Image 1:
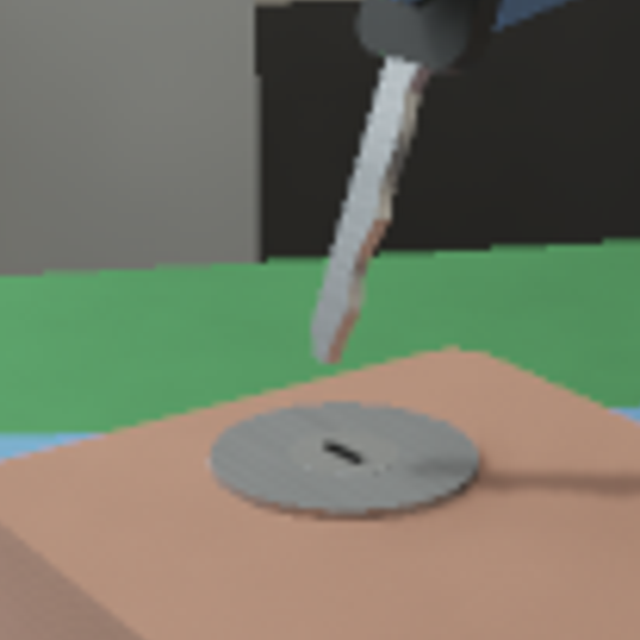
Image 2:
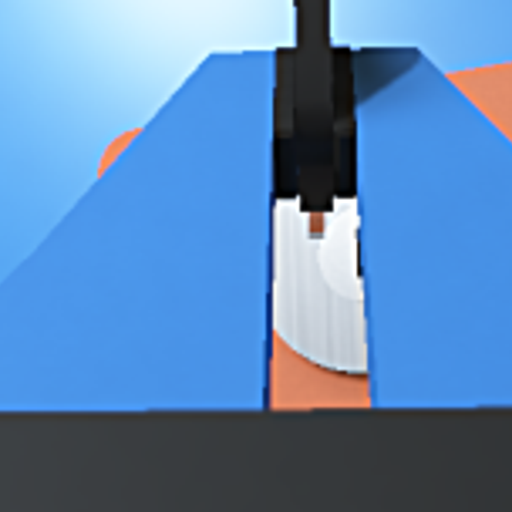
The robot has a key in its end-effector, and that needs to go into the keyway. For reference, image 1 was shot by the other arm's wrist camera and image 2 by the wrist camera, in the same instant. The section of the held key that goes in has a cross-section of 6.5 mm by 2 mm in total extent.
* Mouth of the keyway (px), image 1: (343, 453)
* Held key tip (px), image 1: (327, 361)
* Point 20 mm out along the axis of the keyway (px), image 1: (344, 284)
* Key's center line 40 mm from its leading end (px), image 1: (427, 8)
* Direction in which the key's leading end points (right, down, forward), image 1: [-0.27, 0.96, 0.13]
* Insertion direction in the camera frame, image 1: [0.02, 0.95, 0.31]
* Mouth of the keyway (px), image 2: (365, 252)
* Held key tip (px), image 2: (316, 230)
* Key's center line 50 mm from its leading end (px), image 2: (313, 55)
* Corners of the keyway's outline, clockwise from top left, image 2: (355, 227), (372, 225), (375, 277), (358, 279)
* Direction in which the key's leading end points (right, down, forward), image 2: [0.07, 0.32, 0.94]
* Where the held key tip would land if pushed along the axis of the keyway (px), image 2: (347, 254)
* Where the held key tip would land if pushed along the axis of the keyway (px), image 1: (327, 457)
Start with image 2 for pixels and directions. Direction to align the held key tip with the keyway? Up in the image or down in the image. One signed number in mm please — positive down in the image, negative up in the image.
0
